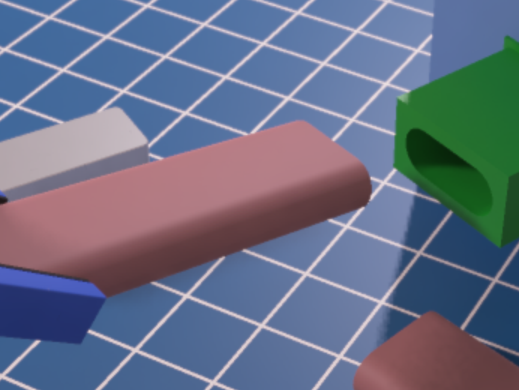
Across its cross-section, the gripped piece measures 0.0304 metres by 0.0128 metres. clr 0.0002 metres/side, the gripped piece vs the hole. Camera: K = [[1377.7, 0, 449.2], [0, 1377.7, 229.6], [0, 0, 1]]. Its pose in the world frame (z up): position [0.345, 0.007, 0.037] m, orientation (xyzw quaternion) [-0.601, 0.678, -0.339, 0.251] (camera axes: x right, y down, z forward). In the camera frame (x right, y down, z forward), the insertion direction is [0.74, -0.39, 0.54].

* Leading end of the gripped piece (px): (328,164)
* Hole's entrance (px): (447,171)
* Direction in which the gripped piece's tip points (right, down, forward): [0.70, -0.27, 0.67]
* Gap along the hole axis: 19.7 mm
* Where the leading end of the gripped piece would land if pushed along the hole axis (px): (392,134)
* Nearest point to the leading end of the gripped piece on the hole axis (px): (384,203)
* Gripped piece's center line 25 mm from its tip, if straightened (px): (242,204)

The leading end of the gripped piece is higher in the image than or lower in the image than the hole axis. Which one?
Higher

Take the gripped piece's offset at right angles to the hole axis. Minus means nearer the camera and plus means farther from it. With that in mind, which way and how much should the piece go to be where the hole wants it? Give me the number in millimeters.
-14.7 mm

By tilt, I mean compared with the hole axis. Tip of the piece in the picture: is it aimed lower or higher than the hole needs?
lower

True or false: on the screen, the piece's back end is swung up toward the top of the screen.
True

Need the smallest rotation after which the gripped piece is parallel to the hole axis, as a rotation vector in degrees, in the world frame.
[-8, -6, -2]

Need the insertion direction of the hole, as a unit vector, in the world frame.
[0.55, -0.83, 0.00]

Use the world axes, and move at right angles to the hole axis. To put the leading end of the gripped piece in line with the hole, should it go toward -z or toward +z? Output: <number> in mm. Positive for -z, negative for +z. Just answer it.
-0.9

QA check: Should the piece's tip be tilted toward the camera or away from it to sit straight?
The tip should be tilted 9° toward the camera.

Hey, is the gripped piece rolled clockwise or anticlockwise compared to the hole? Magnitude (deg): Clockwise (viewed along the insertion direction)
0°

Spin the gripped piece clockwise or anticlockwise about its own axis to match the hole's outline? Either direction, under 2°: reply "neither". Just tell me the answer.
neither
